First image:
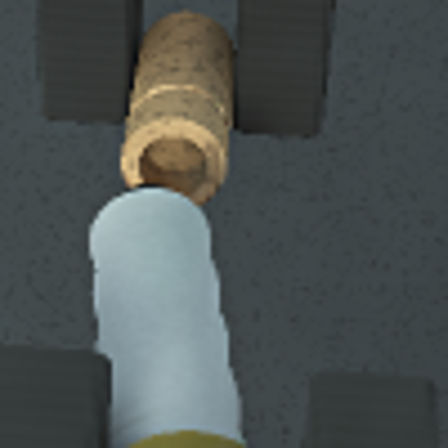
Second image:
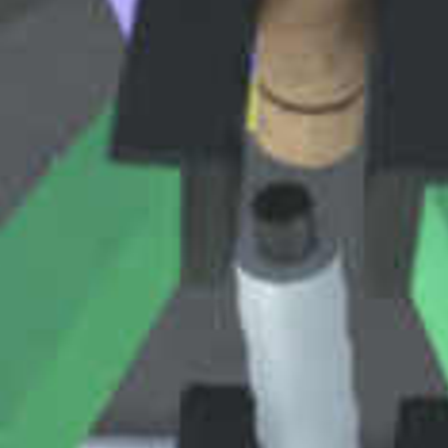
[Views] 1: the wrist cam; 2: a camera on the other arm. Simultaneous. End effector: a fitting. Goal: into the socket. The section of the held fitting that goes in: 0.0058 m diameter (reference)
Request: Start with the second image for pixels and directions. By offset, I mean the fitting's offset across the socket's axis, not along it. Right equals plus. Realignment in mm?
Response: 2 mm
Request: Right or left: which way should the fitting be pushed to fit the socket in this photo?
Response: It should be pushed to the right.
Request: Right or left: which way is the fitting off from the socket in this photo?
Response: It's off to the left.
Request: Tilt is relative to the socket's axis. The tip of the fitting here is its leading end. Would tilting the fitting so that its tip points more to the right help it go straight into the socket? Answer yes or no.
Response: yes
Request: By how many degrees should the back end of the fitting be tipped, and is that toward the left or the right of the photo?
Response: 8°, toward the left.
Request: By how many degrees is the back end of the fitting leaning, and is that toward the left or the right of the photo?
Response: 8°, toward the right.
